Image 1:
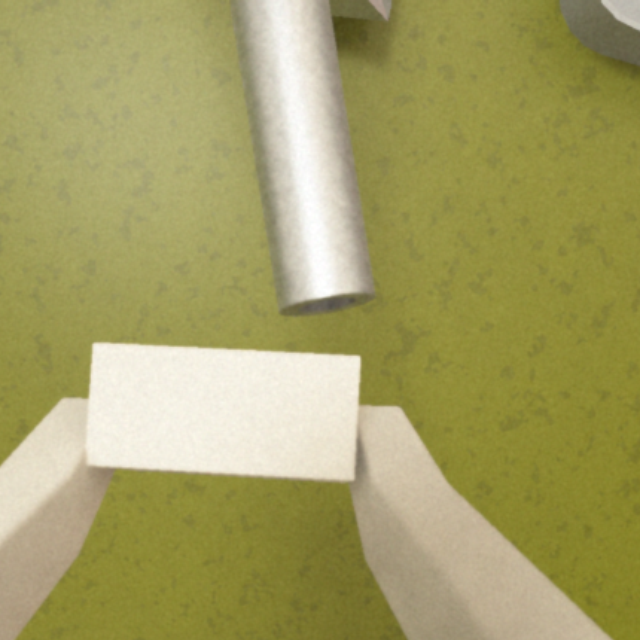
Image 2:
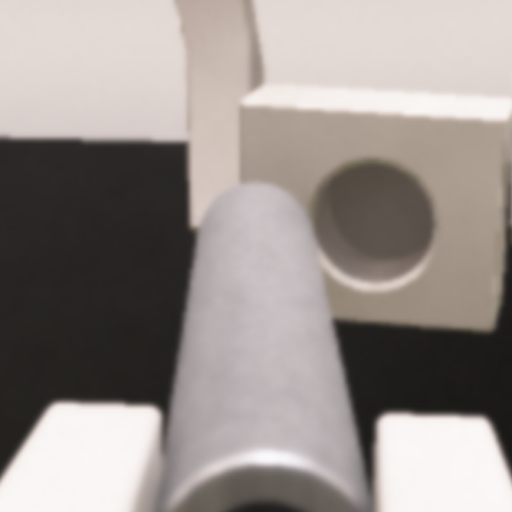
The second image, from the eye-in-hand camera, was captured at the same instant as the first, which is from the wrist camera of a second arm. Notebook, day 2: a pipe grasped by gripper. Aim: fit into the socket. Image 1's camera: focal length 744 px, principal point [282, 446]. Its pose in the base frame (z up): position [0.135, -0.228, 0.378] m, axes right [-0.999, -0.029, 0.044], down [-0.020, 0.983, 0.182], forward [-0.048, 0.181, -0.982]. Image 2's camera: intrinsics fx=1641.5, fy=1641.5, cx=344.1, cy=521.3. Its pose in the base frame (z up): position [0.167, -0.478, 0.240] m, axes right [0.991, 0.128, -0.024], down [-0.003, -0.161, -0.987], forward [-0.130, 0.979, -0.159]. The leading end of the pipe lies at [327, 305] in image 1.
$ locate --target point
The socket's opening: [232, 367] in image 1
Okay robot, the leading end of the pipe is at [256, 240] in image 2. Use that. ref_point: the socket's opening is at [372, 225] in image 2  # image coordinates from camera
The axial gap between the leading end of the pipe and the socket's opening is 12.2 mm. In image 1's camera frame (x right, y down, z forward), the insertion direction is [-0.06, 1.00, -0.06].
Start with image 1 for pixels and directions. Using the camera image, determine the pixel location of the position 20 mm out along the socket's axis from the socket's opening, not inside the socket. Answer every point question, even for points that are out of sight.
[239, 257]
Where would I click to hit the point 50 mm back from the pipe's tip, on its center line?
[283, 28]
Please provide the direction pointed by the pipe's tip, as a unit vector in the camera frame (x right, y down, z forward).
[0.16, 0.99, 0.00]
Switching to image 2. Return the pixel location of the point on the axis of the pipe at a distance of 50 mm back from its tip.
[258, 314]
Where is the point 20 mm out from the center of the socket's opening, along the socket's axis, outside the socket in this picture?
[353, 256]
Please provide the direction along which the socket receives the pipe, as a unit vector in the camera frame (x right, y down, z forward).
[0.16, -0.39, 0.91]
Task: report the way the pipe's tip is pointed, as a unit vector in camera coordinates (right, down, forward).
[-0.06, -0.34, 0.94]
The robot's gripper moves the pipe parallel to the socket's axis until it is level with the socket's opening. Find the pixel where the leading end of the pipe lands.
[272, 222]
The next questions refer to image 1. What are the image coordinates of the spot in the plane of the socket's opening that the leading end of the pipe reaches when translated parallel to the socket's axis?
[323, 373]
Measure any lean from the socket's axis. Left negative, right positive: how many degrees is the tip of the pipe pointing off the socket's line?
12°
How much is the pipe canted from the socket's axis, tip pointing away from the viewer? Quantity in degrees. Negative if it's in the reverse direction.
3
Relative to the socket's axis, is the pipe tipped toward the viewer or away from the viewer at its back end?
Toward
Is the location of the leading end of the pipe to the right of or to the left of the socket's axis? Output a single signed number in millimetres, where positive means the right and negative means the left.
16.1
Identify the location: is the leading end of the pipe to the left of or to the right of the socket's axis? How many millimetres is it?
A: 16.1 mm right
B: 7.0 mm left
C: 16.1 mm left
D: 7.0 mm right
A
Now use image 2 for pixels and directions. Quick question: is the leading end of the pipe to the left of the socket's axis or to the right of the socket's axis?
Left
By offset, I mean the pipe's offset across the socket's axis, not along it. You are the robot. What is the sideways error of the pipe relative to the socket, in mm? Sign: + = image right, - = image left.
-16.1 mm
